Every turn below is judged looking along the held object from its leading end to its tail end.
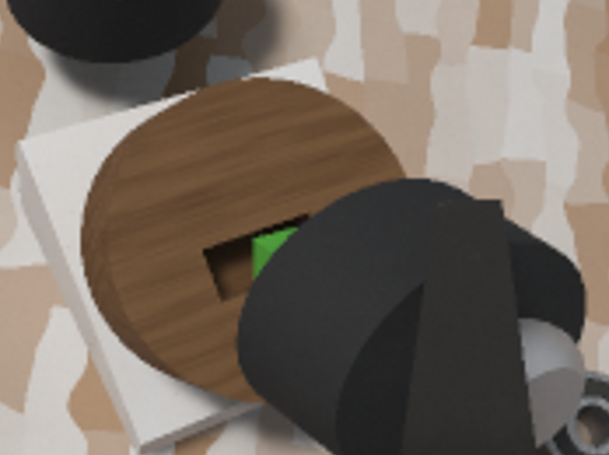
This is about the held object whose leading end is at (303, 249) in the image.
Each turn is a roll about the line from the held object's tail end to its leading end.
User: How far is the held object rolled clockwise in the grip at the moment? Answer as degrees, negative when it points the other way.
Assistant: -8.1
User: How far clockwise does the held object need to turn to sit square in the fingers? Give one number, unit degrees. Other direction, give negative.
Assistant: 8.1
